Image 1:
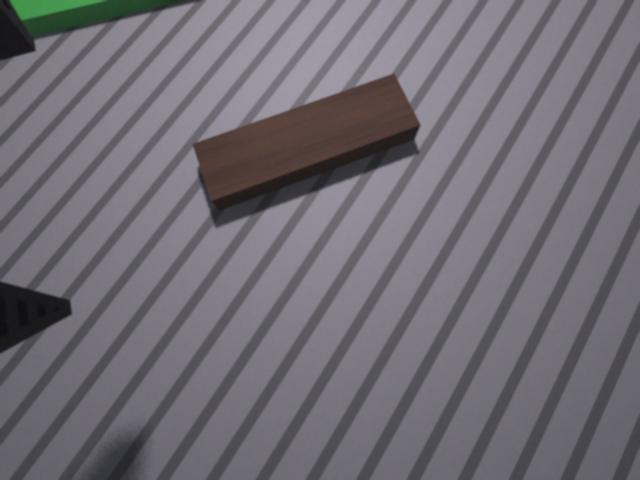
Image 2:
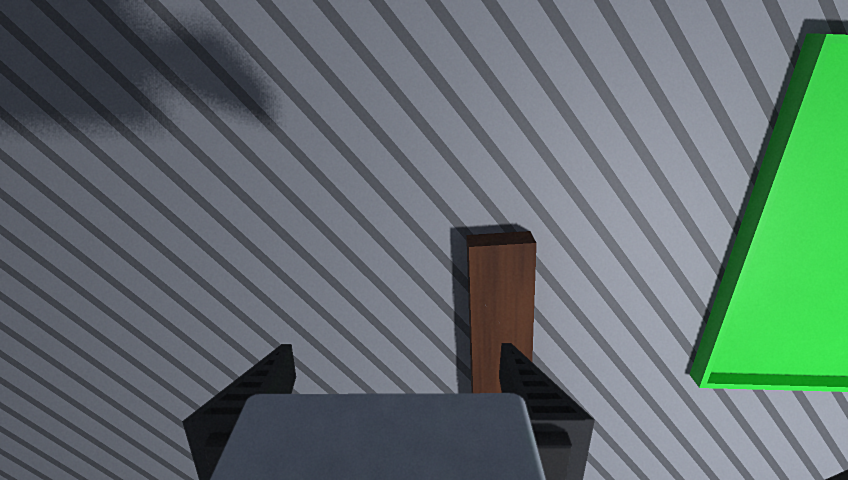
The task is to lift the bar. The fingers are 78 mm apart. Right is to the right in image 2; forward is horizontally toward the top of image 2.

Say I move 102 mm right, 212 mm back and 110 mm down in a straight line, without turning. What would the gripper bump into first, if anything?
Nothing
